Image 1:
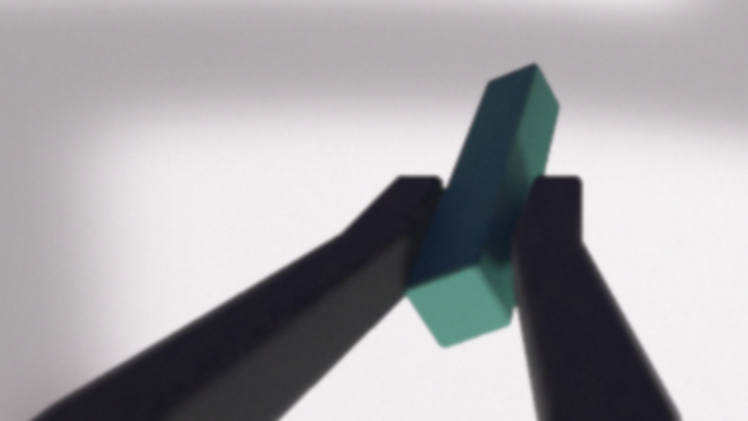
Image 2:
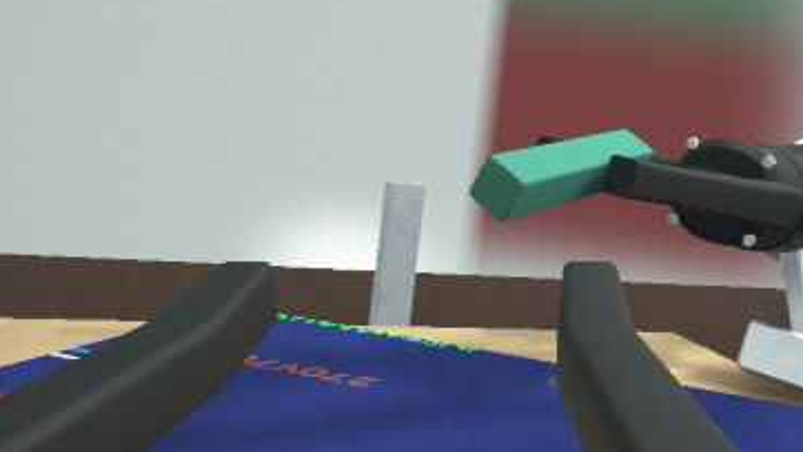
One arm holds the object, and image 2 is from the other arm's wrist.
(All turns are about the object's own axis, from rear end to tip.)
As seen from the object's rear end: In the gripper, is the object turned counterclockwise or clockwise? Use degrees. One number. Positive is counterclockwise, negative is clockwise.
+24
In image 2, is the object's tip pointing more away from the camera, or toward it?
Toward
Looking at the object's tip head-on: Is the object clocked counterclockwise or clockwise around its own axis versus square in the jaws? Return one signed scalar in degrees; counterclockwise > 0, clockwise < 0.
-24
